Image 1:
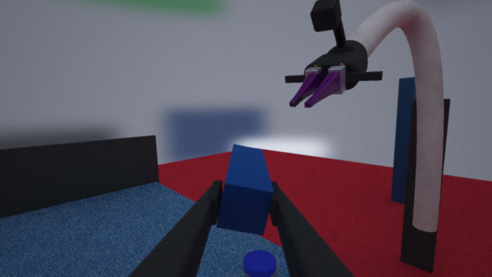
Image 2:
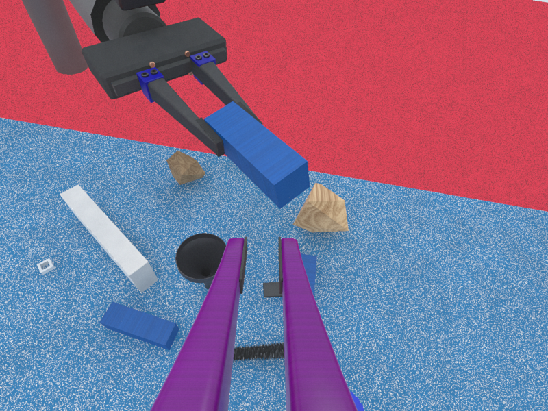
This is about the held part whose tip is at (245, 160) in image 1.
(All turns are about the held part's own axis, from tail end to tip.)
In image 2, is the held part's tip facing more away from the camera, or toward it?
Toward
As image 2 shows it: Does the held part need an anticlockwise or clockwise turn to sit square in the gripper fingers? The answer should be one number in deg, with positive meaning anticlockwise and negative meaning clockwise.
-10.1
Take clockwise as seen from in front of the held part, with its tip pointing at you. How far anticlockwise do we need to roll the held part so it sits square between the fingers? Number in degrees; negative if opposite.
-10.1
